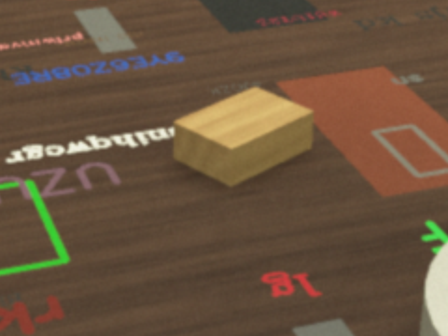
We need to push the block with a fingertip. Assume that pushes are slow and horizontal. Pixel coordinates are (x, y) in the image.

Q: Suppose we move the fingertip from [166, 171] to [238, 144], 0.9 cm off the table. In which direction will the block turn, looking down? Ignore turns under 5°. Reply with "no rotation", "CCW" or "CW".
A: CCW
